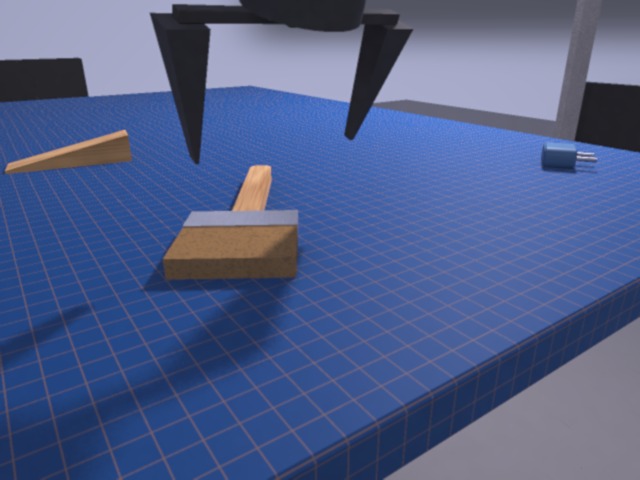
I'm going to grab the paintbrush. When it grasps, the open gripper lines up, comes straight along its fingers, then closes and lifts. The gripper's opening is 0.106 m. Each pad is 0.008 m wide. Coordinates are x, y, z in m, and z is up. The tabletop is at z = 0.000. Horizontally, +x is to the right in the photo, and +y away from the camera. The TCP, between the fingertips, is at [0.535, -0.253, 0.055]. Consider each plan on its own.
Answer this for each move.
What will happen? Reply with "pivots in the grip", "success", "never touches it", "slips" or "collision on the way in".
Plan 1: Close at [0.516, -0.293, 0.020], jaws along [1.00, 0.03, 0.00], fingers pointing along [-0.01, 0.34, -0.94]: never touches it
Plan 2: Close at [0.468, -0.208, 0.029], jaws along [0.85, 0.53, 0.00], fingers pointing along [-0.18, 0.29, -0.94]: never touches it
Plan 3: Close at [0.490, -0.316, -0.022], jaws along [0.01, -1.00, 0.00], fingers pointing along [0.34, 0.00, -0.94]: collision on the way in
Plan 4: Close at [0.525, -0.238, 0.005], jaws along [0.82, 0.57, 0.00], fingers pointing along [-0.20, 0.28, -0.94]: collision on the way in
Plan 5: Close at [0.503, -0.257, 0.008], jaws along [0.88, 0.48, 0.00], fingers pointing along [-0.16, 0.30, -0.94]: success
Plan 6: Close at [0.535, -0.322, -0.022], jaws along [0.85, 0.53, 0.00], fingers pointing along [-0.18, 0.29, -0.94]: collision on the way in
